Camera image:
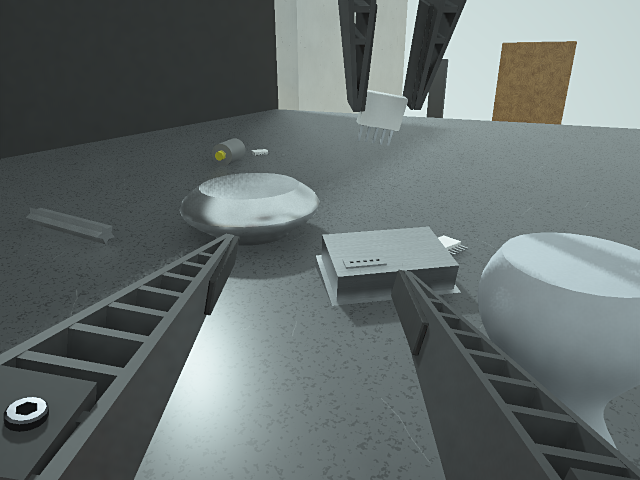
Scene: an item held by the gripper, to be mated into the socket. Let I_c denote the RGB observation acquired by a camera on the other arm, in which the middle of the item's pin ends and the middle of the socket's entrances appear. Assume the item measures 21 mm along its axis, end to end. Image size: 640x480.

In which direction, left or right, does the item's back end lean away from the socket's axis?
right

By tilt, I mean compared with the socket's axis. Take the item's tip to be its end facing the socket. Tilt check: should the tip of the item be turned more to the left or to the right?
right

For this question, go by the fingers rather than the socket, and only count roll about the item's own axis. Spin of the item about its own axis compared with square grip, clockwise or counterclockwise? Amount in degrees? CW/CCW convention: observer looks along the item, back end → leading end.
0°

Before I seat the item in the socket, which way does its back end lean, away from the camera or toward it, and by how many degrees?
Away from the camera, by 5 degrees.

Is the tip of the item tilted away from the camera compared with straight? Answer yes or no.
no
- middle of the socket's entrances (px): (364, 260)
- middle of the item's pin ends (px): (373, 142)
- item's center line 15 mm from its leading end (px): (382, 108)
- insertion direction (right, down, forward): [-0.02, 0.85, 0.53]
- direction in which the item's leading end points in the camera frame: [-0.21, 0.86, 0.47]
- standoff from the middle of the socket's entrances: 63.8 mm
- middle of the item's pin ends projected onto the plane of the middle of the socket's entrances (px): (362, 261)
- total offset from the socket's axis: 1.7 mm
